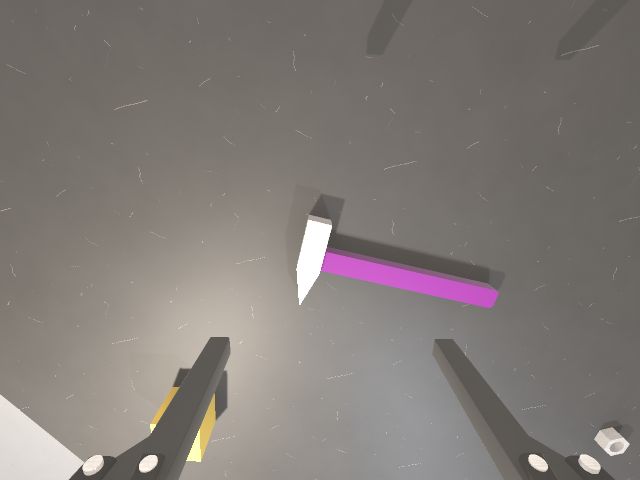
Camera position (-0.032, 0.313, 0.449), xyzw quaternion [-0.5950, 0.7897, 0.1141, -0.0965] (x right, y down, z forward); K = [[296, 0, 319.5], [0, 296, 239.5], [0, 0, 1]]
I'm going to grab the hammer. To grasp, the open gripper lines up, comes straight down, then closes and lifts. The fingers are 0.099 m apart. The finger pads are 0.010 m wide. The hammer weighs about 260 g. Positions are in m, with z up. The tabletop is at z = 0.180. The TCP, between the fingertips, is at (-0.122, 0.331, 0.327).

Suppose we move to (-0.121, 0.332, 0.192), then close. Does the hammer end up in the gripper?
Yes.

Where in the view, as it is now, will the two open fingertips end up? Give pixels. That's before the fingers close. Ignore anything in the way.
(268, 251) and (375, 252)

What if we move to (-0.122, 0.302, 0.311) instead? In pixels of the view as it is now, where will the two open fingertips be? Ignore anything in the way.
(289, 313) and (474, 315)

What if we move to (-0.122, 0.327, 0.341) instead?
(228, 364) and (452, 365)

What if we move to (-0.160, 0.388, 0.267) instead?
(196, 355) and (332, 355)

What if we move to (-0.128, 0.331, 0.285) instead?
(251, 311) and (409, 312)

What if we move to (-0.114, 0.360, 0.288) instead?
(197, 306) and (359, 307)

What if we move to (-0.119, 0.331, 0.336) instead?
(221, 353) and (440, 355)

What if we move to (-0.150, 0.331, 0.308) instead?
(256, 364) and (428, 365)

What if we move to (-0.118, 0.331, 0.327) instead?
(226, 337) and (431, 339)
